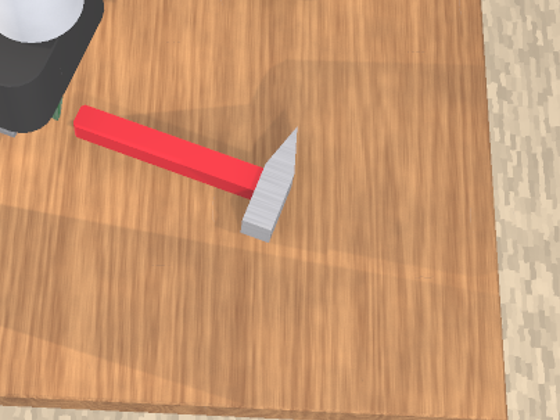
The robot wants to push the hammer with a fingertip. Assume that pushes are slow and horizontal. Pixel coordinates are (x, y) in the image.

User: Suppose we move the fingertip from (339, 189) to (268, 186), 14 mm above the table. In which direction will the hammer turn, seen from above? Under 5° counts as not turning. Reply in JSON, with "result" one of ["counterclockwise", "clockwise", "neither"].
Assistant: {"result": "neither"}

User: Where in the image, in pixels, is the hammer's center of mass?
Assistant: (261, 187)
